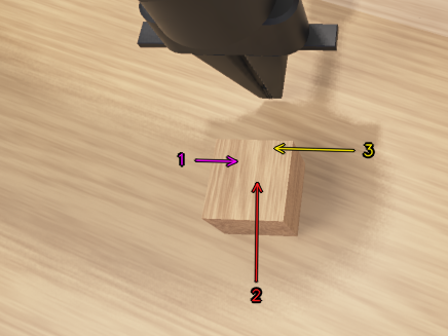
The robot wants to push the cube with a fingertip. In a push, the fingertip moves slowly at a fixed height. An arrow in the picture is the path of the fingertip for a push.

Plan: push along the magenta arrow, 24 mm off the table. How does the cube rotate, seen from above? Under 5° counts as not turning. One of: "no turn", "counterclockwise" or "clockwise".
clockwise
